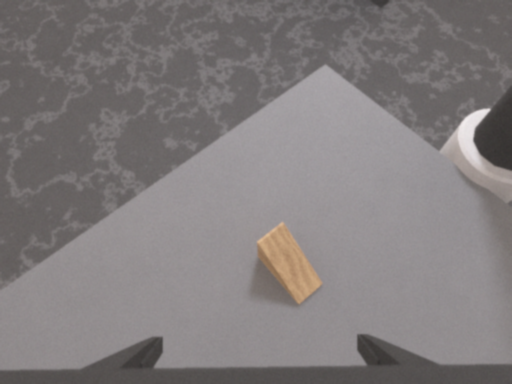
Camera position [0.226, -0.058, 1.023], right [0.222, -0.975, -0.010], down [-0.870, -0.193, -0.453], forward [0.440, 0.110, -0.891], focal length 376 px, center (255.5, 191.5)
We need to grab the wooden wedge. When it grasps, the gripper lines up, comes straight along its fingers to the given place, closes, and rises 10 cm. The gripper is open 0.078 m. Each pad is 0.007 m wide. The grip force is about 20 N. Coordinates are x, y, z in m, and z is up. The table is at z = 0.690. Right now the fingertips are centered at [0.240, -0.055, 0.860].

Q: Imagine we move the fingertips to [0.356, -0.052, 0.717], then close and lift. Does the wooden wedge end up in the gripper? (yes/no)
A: no

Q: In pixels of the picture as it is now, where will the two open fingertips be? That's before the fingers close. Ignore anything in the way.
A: [241, 220] and [330, 219]

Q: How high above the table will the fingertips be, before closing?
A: 0.027 m
